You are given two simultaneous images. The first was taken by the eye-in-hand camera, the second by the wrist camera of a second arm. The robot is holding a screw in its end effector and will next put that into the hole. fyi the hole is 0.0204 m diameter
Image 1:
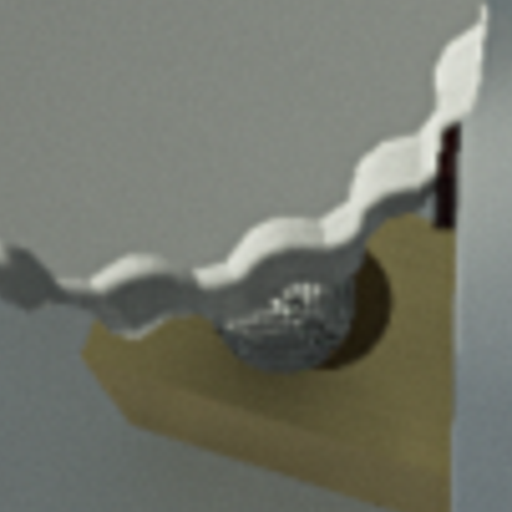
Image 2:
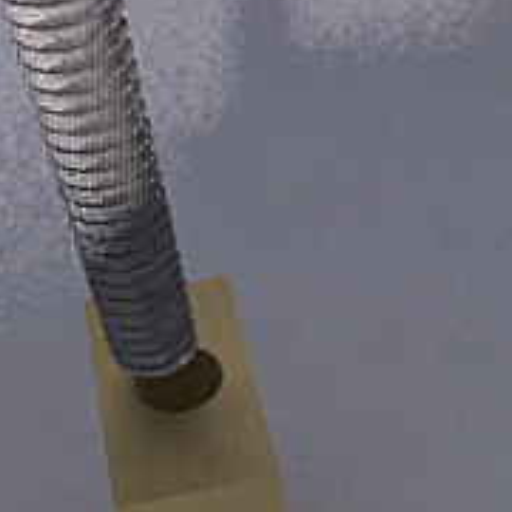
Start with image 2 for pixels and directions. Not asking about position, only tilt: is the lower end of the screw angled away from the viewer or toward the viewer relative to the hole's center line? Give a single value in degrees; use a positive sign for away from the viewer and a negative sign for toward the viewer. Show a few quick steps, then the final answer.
If it were straight, the screw would be seen about 46° from end-on
It's seen about 50° from end-on
Its top leans 50 - 46 = 4° away from the viewer, so its lower end points toward the viewer
Answer: -4

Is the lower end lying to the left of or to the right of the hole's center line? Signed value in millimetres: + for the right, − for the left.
-3.5

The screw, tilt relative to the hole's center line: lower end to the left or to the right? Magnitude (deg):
1° right

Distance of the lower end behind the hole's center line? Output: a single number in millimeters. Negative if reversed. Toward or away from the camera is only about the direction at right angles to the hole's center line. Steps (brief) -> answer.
Lower end at (155, 349), hole at (178, 378)
Gap along the axis ≈ 5.5 mm
Pushed straight in, it lands at (159, 366)
Its miss has a component of 15.4 px away from the viewer
Scale that way ≈ 3.22 px/mm
Offset = 15.4 / 3.22 = 4.8 mm
Answer: 4.8
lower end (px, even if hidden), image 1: (285, 307)
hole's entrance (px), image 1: (323, 301)
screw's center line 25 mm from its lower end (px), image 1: (269, 268)
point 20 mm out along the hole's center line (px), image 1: (327, 272)
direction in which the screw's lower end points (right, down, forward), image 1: [-0.03, 0.35, 0.94]
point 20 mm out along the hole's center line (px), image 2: (163, 312)
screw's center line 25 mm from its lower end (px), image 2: (130, 256)
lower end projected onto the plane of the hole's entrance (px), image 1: (285, 314)

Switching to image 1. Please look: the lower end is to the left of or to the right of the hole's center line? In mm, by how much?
5.5 mm left

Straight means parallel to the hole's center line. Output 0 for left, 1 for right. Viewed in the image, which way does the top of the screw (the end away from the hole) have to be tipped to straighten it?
1

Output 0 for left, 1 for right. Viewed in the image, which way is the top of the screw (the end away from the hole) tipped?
0
